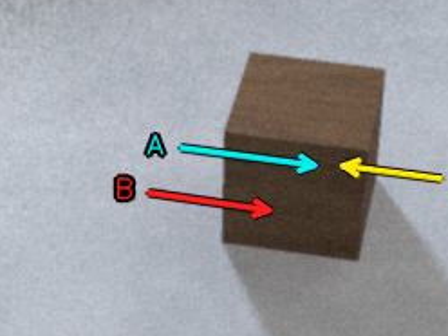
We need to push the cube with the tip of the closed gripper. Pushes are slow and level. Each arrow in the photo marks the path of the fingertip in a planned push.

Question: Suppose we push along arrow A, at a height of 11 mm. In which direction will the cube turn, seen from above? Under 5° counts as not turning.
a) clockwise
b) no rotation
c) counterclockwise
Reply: a
